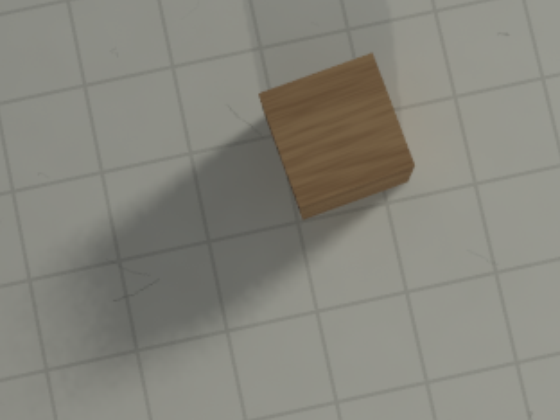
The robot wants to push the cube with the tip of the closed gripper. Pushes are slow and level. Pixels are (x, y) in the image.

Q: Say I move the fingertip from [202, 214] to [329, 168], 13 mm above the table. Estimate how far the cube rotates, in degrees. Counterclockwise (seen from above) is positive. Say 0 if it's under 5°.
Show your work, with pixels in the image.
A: In the image, it goes mostly right.
The center of mass is at [336, 139]. Projected to the push's height, it's at [336, 144].
The push's line passes below the center of mass.
Pushing right, below the center of mass, turns it counterclockwise.
Answer: 15
